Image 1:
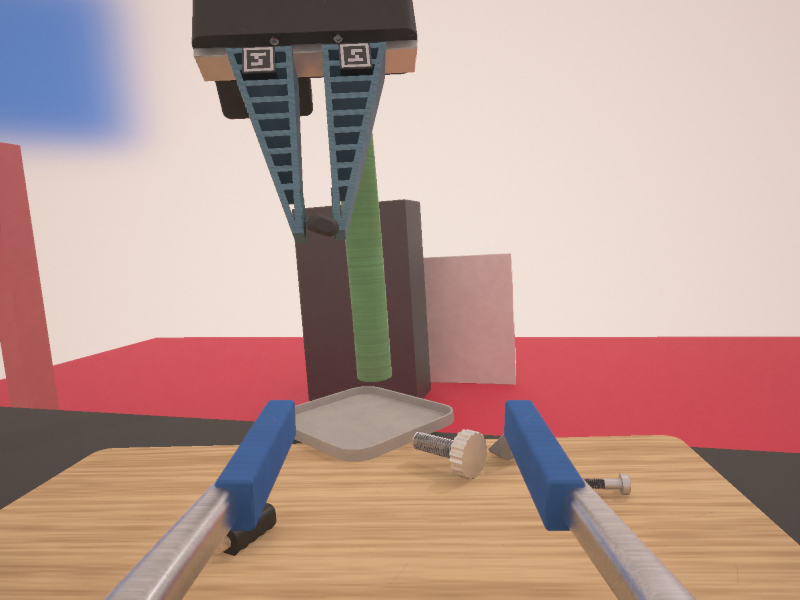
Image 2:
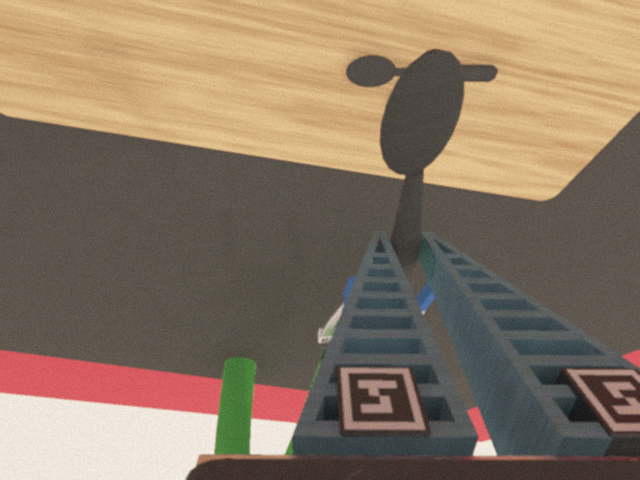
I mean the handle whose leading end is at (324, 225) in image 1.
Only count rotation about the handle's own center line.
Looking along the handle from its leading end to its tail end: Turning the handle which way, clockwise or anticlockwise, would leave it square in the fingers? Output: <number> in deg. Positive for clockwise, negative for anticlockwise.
-23
